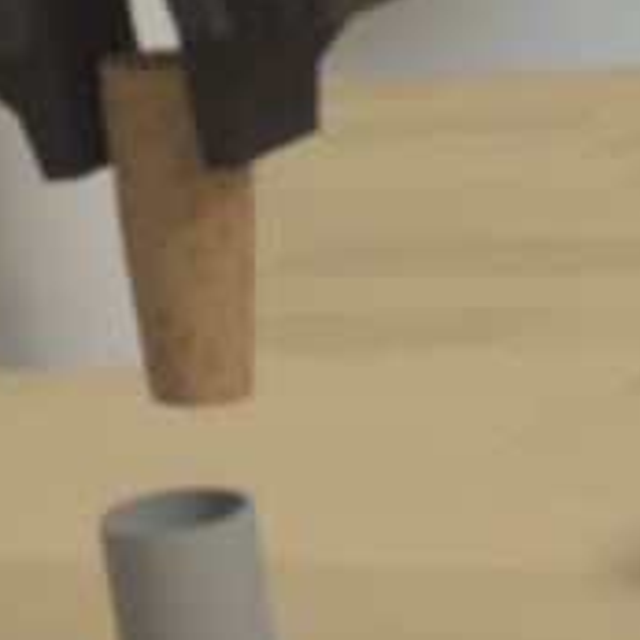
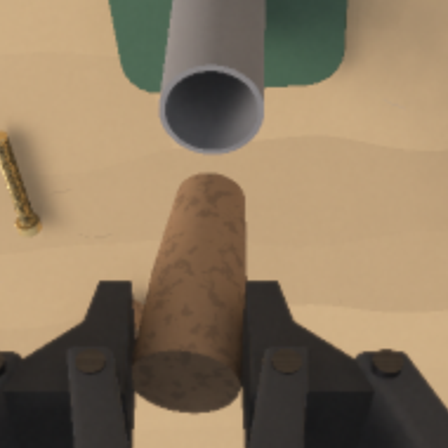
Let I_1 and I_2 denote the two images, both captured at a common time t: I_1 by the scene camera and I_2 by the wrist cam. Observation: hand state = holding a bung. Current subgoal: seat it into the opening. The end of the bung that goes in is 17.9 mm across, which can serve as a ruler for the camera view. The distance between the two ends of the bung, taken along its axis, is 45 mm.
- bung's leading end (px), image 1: (202,394)
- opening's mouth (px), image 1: (176,510)
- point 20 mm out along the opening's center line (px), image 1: (152,364)
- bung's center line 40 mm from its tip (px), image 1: (176,95)
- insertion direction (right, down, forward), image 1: [0.09, 0.91, 0.40]
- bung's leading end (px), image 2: (210,199)
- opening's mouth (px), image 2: (211,112)
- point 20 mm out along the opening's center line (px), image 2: (206,178)
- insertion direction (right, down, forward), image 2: [0.06, -0.80, 0.60]
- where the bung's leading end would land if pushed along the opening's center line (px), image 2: (213,158)
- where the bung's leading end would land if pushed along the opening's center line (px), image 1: (216,484)
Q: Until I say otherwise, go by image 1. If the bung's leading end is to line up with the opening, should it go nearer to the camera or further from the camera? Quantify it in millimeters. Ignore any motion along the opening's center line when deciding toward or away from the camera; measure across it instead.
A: nearer, 9.8 mm
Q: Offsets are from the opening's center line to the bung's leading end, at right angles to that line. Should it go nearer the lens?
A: Yes
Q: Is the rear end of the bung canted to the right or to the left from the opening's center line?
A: right
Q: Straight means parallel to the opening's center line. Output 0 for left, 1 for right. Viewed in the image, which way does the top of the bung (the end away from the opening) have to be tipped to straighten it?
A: 0
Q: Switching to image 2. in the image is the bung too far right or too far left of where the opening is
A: too far right
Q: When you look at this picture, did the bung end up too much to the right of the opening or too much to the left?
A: right
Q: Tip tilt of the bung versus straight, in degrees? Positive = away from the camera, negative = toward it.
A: -1.8°
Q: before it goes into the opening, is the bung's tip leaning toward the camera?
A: yes
